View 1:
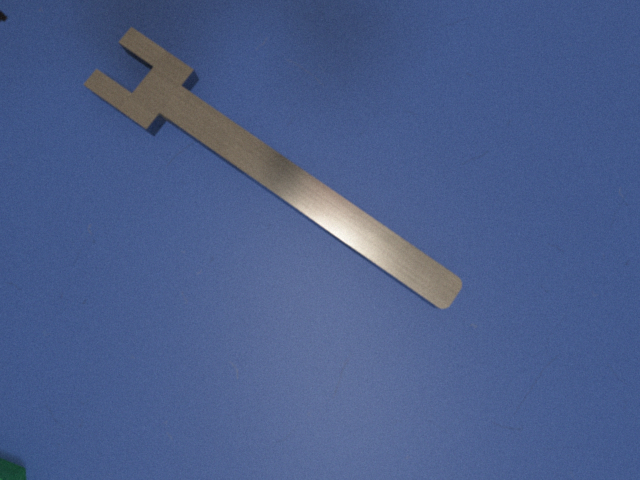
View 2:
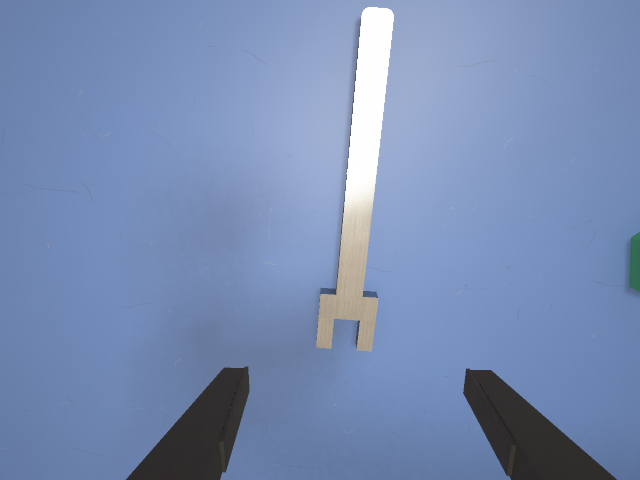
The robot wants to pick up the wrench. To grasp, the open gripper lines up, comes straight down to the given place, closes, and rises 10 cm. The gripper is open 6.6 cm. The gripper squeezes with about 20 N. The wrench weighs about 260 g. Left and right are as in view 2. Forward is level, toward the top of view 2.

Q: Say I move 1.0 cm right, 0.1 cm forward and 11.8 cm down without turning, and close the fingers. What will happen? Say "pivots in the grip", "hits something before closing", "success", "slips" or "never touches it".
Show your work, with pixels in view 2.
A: Open fingertips: (302, 257) and (412, 257)
Their height above the table: 0.4 cm
Way in: clear.
The fingers overlap it by 0.5 cm from their tips.
Width at the pads: 1.6 cm
Once gripped, the pads press on it head-on.
Weight: about 260 g
Center of mass: (357, 212), 2.8 cm horizontally from the middle of where it's gripped
The pads can hold that.
Answer: success

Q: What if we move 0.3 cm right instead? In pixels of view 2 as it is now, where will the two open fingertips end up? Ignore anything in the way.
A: (259, 379) and (474, 382)

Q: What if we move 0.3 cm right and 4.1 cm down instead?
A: (275, 316) and (436, 318)

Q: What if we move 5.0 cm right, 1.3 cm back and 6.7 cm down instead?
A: (380, 317) and (517, 318)
